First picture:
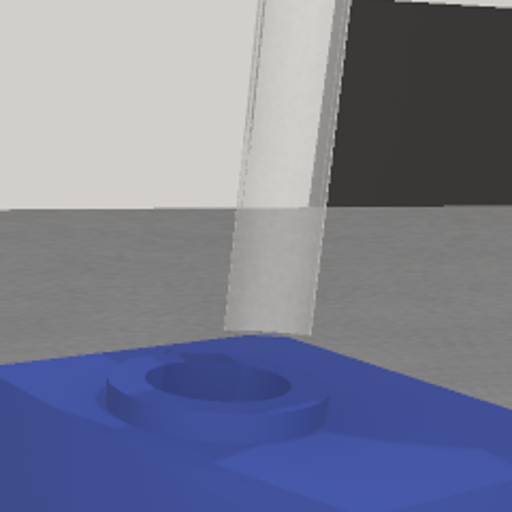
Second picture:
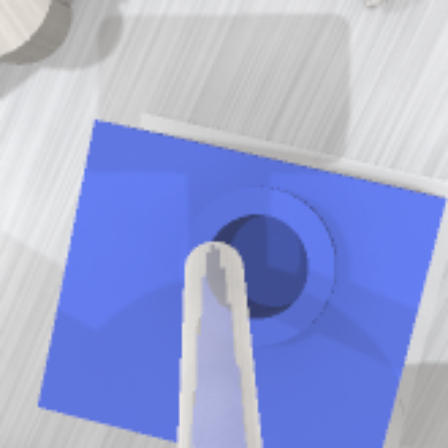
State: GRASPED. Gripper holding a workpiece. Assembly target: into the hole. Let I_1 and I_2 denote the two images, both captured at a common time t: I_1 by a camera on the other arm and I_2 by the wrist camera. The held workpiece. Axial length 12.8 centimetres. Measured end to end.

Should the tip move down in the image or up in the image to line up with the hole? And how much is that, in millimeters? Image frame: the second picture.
up, 0.3 mm
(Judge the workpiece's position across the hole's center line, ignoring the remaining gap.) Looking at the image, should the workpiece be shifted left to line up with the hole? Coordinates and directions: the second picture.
No
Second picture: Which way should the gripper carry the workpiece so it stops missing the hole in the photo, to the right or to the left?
It should carry it to the right.
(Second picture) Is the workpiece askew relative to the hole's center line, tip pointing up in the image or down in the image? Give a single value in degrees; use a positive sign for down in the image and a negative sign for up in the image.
-12
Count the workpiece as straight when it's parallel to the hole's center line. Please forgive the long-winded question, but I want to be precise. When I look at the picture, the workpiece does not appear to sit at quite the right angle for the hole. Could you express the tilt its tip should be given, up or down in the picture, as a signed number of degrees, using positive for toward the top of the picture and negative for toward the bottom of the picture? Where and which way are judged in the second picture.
-12°
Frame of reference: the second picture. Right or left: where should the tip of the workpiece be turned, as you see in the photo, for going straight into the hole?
right
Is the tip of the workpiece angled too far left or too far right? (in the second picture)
Too far left
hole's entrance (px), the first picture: [217, 380]
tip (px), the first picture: [267, 333]
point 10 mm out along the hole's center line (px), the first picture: [225, 305]
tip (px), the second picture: [214, 270]
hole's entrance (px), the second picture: [256, 267]
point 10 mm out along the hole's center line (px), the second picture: [249, 269]
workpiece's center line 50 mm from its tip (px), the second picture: [216, 358]
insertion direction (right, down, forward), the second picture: [0.17, -0.18, 0.97]
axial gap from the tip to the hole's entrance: 7.6 mm
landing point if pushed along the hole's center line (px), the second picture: [220, 268]
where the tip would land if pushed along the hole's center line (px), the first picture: [260, 391]
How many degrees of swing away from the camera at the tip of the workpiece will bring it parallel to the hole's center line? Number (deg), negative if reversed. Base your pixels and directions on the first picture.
16
